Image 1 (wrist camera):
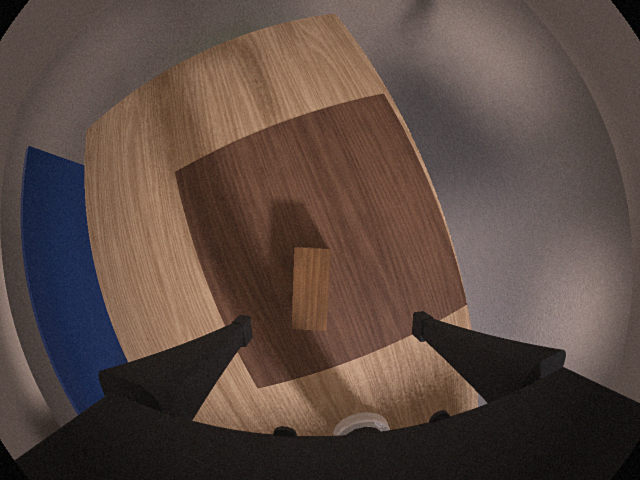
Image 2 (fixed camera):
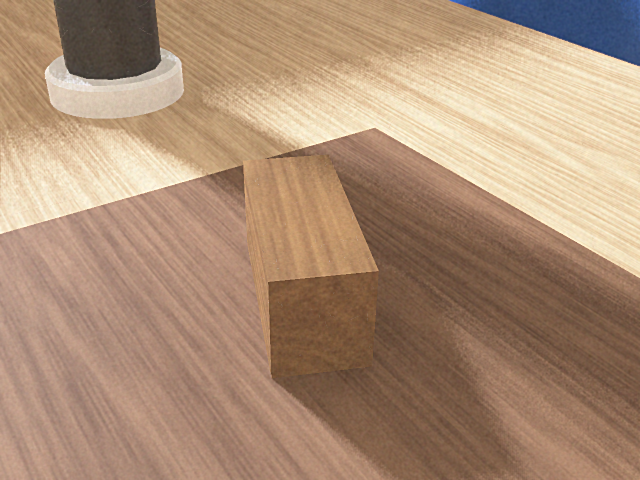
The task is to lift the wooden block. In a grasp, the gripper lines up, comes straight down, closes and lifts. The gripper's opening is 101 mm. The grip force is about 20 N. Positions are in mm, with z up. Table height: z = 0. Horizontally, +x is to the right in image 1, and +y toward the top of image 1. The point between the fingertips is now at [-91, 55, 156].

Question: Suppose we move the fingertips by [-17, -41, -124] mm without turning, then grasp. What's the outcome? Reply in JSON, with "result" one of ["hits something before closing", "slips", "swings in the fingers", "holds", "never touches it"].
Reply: {"result": "holds"}

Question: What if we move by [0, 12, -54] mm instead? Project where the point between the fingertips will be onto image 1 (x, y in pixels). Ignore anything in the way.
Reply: [329, 292]

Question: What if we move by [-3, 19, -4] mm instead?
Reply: [328, 297]

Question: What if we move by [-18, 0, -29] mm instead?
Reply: [306, 315]

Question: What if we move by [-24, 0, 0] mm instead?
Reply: [294, 328]

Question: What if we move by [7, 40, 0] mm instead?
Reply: [345, 263]

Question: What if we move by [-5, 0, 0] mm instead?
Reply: [325, 328]

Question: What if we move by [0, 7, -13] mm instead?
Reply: [332, 311]

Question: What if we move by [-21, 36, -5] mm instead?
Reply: [298, 268]
